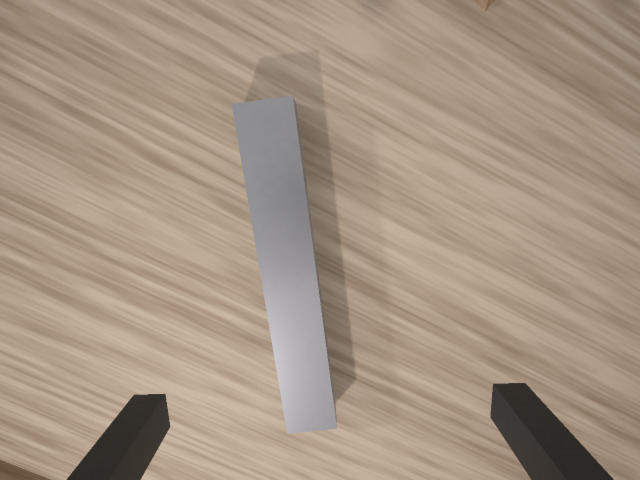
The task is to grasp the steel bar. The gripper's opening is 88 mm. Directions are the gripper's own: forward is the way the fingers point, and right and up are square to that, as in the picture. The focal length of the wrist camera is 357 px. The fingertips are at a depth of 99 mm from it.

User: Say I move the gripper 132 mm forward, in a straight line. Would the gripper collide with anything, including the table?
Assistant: Yes

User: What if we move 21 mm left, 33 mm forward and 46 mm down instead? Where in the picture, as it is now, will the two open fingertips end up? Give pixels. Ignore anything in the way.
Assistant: (167, 451) and (389, 445)
